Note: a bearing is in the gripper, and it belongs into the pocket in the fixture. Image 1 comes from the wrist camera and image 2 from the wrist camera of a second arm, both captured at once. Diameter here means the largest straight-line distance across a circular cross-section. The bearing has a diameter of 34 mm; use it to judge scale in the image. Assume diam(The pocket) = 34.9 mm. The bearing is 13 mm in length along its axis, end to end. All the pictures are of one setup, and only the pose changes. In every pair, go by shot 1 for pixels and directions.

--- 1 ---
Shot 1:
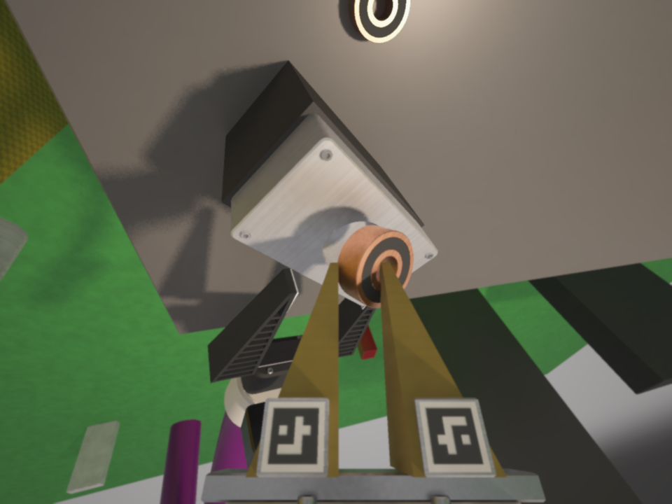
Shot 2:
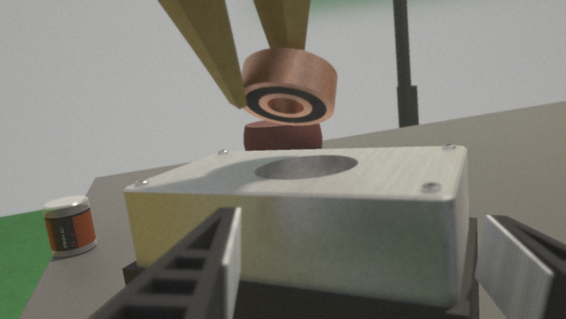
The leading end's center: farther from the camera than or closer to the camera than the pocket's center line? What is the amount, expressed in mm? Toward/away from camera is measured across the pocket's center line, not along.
Closer, 9.6 mm
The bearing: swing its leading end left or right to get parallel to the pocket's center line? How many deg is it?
Right, 29.6°
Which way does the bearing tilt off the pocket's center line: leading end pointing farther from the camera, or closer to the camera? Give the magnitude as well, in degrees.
Farther, 12.9°
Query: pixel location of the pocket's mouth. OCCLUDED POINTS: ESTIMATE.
(354, 248)
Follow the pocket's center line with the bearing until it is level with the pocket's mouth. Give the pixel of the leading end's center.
(354, 234)

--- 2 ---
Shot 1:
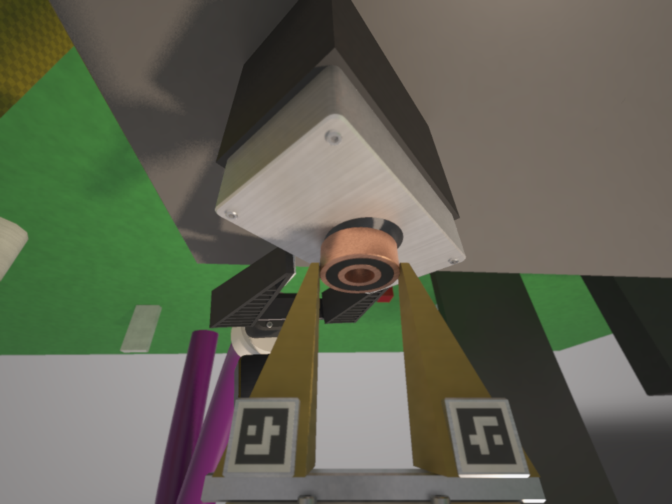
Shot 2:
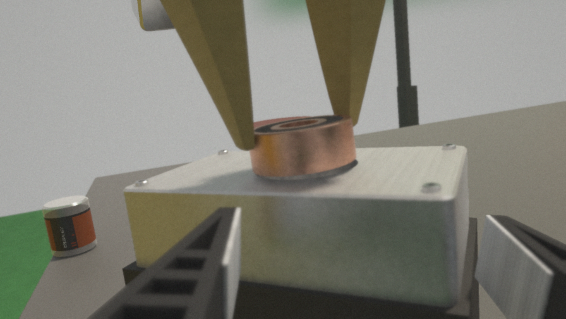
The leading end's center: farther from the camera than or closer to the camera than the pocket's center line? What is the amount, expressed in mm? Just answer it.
Farther, 3.1 mm
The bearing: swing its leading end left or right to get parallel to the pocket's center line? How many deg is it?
Left, 2.0°
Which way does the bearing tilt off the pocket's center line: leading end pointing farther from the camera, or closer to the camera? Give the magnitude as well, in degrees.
Farther, 1.2°
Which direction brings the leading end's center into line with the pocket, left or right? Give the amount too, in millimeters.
Right, 2.6 mm
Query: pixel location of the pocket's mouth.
(363, 242)
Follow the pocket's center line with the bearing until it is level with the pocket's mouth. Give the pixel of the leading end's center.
(358, 246)

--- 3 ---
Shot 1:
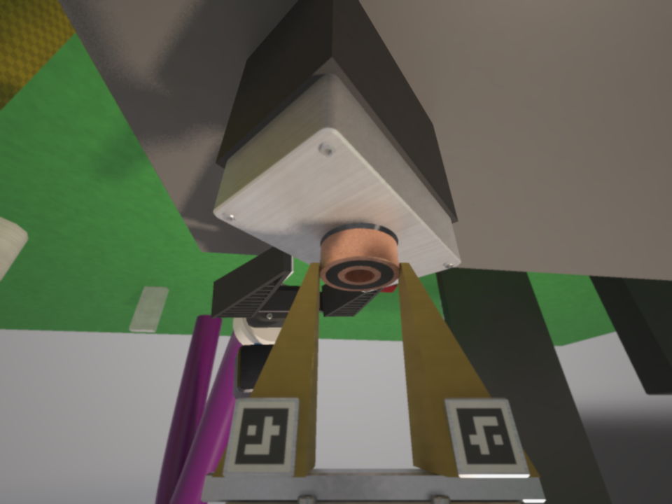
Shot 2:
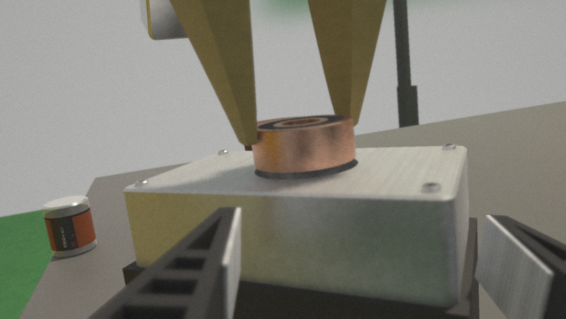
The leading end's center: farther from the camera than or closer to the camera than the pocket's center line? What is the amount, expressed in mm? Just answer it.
Farther, 0.2 mm
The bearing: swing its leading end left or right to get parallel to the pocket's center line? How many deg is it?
Left, 0.4°
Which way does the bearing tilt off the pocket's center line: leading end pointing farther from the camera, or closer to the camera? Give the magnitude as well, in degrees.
0.0°
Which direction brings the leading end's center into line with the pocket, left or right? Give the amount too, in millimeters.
Right, 0.2 mm
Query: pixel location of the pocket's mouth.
(358, 245)
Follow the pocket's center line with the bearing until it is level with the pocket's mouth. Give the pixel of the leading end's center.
(358, 245)

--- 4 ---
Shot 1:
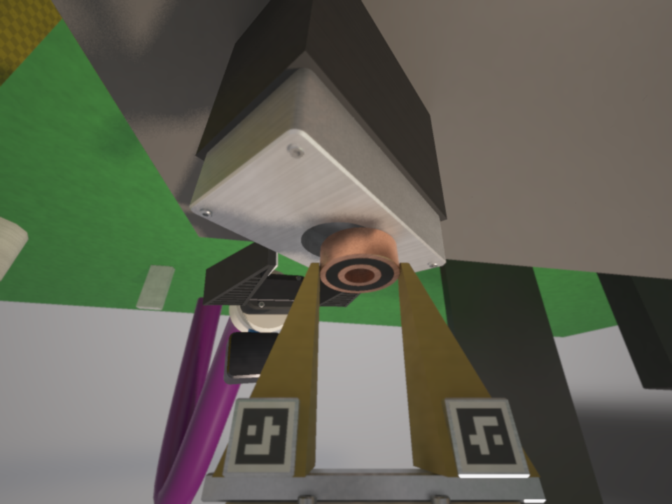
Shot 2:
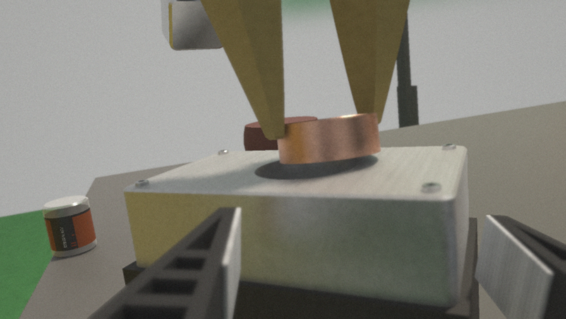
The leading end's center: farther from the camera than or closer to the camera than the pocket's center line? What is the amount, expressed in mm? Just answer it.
Farther, 2.6 mm
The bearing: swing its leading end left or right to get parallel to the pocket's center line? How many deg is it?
Right, 2.2°
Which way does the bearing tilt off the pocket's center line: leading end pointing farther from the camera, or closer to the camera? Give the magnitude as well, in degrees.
Farther, 6.5°
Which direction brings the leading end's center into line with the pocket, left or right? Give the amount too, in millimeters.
Left, 8.2 mm
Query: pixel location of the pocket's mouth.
(340, 243)
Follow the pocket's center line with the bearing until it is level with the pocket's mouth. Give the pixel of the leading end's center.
(358, 246)
